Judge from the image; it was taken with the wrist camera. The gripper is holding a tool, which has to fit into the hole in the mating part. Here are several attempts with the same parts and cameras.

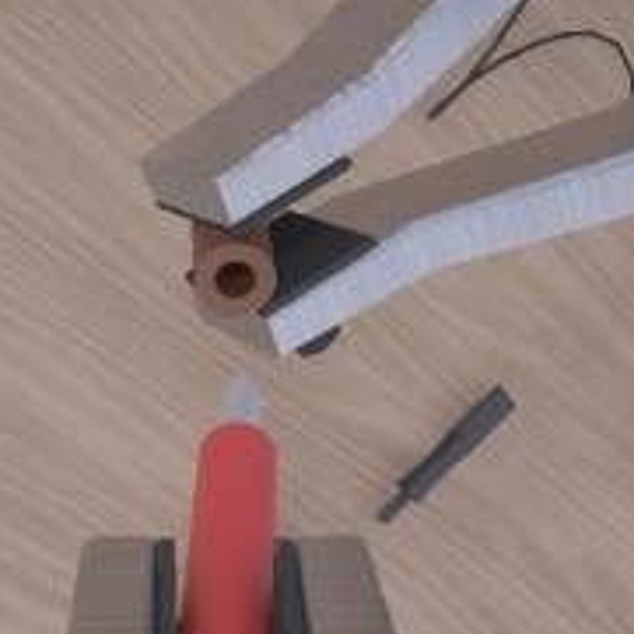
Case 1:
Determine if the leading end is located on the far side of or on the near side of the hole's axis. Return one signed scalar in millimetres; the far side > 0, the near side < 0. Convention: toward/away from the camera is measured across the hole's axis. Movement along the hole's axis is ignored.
0.3
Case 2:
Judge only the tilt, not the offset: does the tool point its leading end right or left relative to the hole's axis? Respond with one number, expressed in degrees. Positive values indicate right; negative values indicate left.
5
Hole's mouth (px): [235, 280]
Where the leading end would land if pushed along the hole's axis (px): [233, 283]
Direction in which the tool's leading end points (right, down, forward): [0.08, -0.48, 0.87]

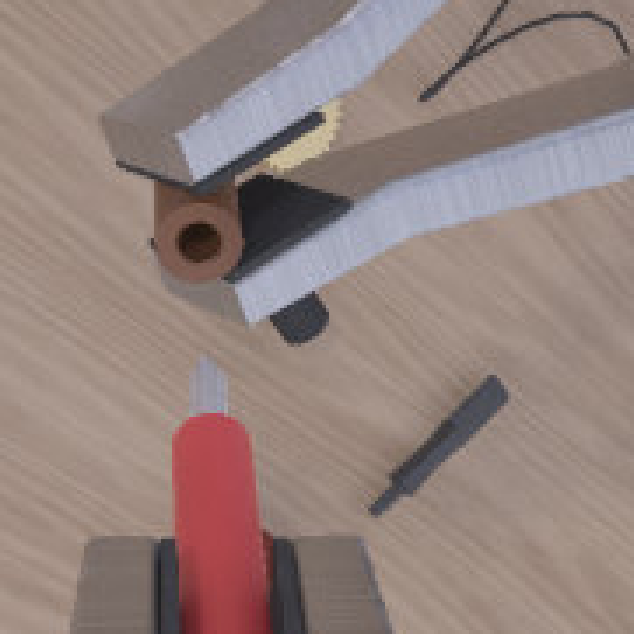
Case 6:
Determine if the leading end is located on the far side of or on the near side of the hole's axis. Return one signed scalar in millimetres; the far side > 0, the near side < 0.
8.8
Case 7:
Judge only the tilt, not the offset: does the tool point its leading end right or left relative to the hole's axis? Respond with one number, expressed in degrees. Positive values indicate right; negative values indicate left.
0
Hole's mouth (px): [198, 243]
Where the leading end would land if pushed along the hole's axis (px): [201, 304]
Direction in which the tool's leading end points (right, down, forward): [-0.01, -0.52, 0.85]

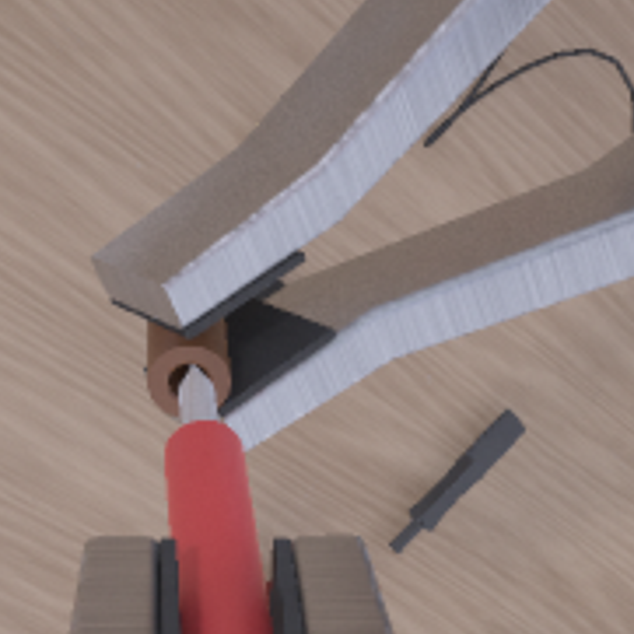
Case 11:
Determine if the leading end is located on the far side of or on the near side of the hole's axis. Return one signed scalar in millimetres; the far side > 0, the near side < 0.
-10.0
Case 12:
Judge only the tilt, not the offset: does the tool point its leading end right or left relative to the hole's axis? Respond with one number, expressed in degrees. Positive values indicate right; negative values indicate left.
-2
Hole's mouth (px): [189, 382]
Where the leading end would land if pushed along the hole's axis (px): [190, 317]
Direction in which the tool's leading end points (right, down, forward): [-0.04, -0.49, 0.87]

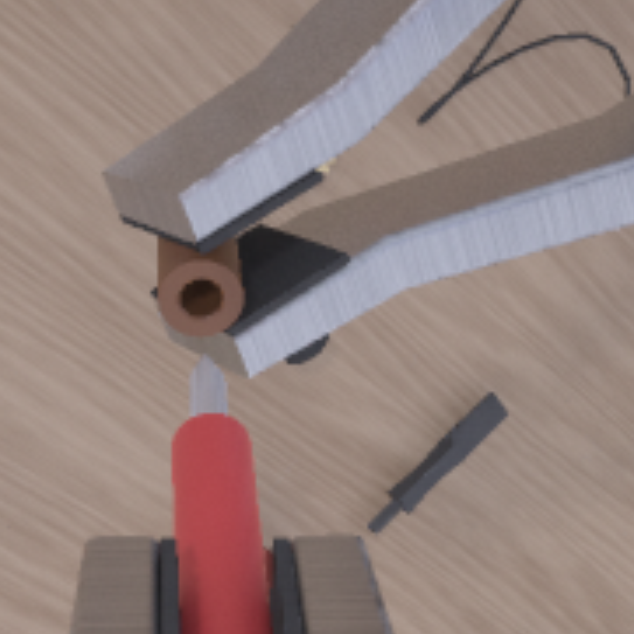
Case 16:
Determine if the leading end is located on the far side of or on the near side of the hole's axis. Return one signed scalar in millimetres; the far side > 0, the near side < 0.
0.0
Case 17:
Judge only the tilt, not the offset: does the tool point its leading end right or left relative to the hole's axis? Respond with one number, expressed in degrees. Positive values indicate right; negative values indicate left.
0
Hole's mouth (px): [200, 299]
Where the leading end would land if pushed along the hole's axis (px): [200, 299]
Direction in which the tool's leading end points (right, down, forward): [-0.01, -0.52, 0.85]

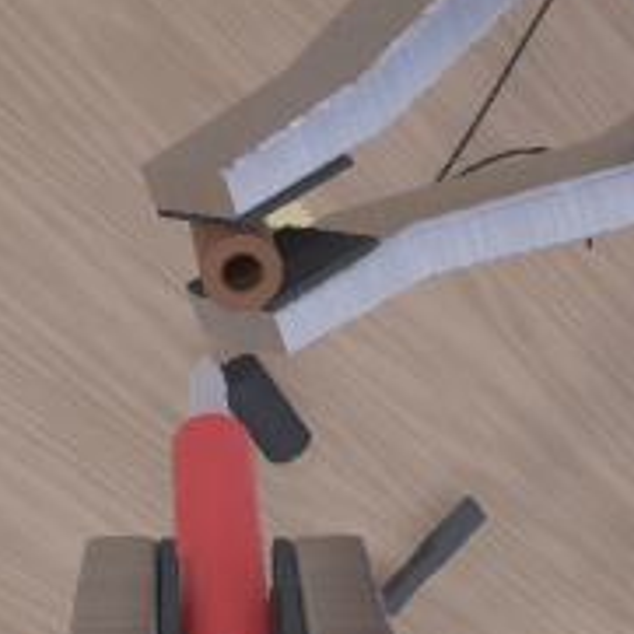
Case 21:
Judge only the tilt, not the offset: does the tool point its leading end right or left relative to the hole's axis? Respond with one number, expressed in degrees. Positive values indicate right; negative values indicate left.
4
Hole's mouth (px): [242, 274]
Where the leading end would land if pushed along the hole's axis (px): [191, 286]
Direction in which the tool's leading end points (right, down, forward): [-0.01, -0.52, 0.85]

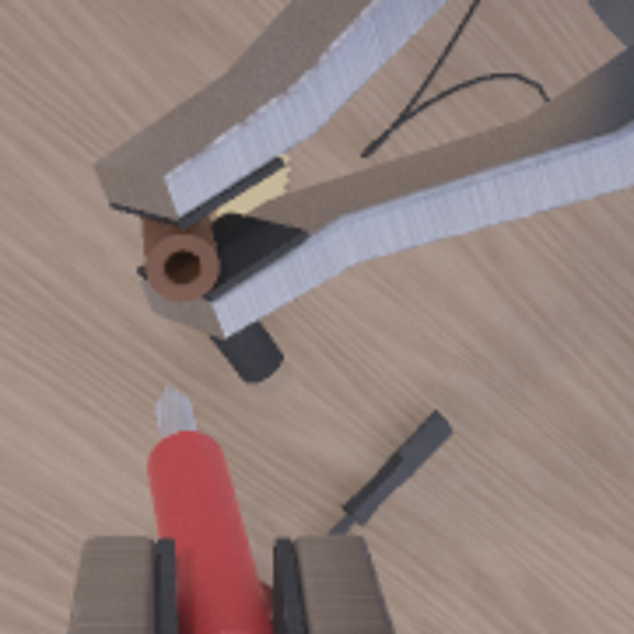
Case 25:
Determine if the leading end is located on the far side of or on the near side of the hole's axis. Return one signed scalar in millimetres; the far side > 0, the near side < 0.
-5.5
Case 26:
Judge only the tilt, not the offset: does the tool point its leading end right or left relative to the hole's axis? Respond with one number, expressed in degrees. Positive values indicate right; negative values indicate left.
-3
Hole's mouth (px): [182, 268]
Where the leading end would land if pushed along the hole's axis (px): [151, 239]
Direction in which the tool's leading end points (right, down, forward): [-0.09, -0.44, 0.89]

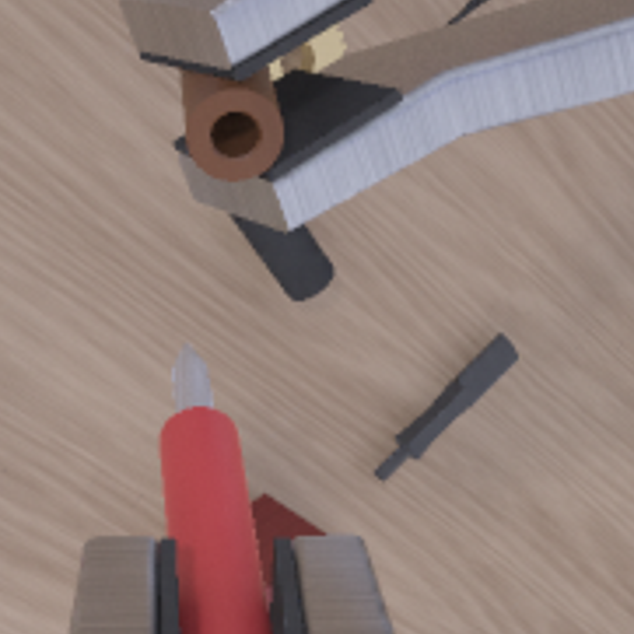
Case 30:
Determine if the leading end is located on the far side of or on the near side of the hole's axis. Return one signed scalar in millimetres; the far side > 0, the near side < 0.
25.7
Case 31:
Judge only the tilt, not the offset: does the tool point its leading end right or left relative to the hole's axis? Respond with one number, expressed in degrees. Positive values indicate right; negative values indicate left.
-1
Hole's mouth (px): [235, 135]
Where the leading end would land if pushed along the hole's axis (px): [185, 337]
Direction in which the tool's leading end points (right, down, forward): [-0.05, -0.55, 0.83]
